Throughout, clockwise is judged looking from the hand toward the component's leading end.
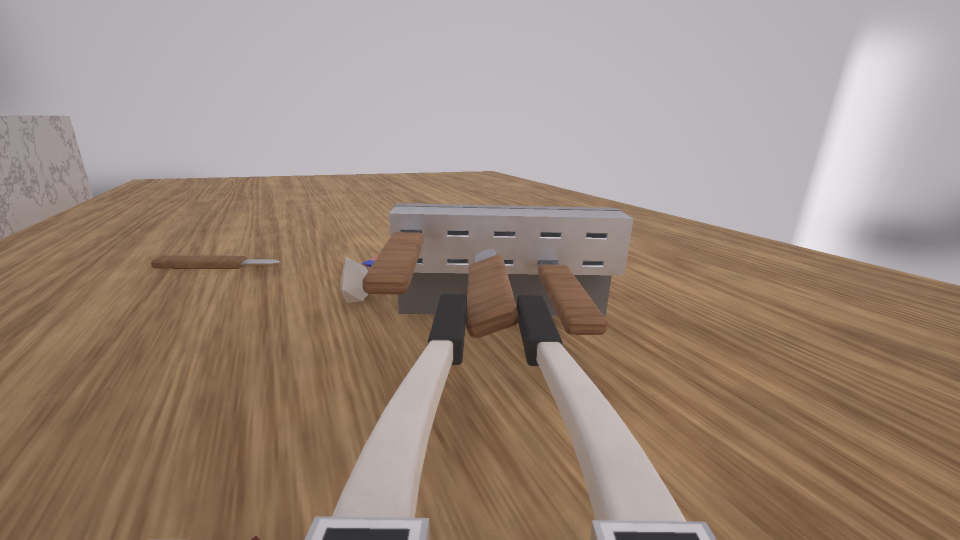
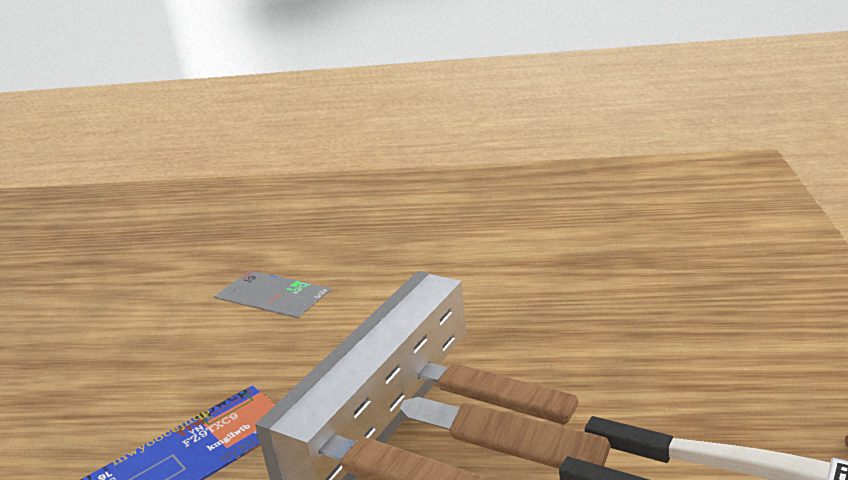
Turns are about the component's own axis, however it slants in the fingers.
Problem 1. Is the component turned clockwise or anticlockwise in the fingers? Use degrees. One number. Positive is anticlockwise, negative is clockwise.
21.4
